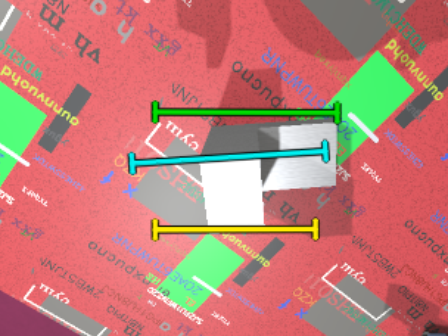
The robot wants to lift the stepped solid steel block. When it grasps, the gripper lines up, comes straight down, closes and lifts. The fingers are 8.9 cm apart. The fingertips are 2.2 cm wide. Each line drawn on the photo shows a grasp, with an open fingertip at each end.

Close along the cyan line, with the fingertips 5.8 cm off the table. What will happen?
It's held firmly, and lifts cleanly.
